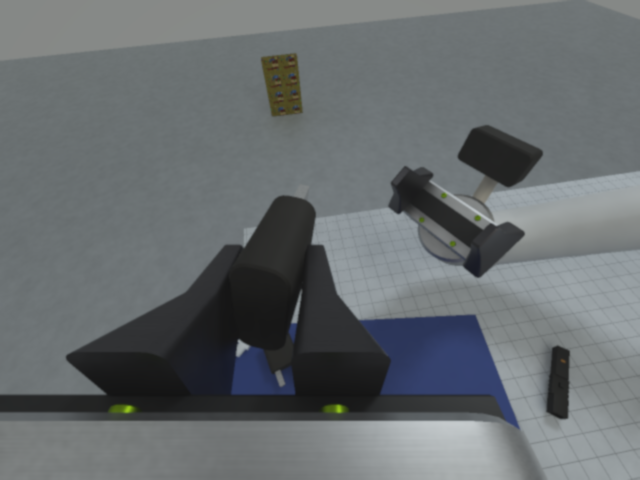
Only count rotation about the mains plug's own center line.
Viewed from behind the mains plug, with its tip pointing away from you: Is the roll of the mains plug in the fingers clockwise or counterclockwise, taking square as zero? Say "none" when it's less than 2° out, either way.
clockwise
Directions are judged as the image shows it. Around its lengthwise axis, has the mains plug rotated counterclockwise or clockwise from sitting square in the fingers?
clockwise
